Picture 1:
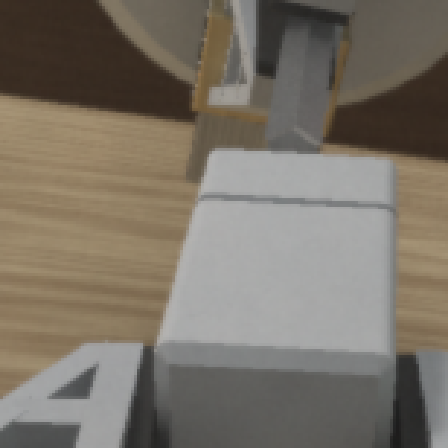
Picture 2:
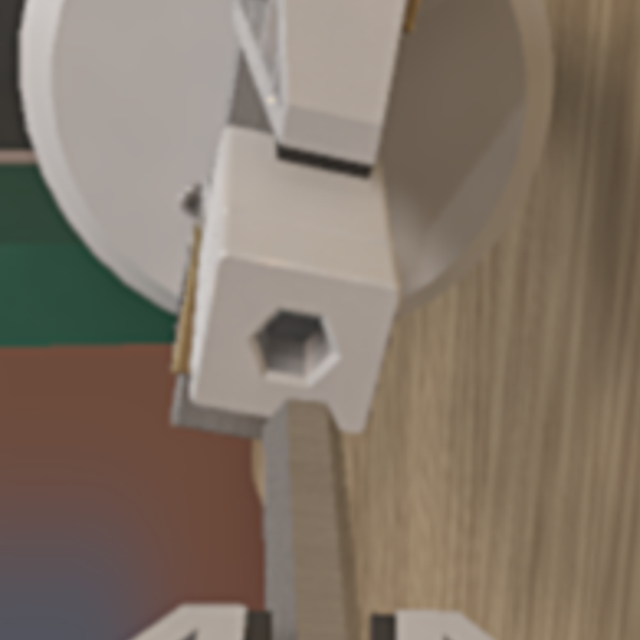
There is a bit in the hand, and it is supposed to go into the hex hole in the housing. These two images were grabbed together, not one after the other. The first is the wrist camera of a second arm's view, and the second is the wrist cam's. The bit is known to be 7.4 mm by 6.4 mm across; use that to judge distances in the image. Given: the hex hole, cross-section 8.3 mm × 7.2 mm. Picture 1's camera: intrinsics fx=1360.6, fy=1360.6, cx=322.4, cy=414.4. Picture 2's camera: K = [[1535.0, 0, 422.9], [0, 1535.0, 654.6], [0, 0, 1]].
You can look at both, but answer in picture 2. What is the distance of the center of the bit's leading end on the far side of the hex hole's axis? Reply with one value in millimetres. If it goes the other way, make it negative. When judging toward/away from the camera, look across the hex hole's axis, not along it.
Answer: -2
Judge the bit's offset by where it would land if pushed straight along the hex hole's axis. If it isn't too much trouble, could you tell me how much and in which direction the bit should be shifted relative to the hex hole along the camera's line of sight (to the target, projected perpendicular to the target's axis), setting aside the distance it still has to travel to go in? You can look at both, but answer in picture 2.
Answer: 2 mm away from the camera
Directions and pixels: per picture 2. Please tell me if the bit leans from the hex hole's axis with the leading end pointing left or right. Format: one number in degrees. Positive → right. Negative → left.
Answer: 0
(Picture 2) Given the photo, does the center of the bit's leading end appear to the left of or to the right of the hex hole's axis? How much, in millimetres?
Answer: 0 mm
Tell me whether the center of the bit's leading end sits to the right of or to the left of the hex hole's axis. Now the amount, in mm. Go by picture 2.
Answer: 0 mm
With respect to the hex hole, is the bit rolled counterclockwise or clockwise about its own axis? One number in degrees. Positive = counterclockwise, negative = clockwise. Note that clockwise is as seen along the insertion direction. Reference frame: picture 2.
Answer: 6
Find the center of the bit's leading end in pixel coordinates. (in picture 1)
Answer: (290, 157)
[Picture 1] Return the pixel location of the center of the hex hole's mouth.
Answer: (300, 243)
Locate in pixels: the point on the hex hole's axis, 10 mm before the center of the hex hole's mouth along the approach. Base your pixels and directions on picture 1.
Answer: (305, 198)
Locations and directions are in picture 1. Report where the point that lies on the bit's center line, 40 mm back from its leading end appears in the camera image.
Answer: (309, 35)
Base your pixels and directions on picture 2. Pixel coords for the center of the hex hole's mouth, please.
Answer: (294, 347)
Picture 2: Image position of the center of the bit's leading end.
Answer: (302, 427)
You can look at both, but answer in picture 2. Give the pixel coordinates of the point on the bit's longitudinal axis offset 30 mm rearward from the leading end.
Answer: (313, 624)
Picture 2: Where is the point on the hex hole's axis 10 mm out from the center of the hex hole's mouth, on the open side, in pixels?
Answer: (296, 395)
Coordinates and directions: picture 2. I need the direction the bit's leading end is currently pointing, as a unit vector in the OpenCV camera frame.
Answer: [-0.09, -0.63, 0.78]
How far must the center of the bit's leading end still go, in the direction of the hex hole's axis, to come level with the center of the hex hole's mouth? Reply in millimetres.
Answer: 20 mm
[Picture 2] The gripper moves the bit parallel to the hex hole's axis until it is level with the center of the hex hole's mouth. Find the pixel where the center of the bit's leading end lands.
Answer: (298, 328)
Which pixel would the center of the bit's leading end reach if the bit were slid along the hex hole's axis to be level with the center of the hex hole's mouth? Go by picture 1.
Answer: (277, 241)
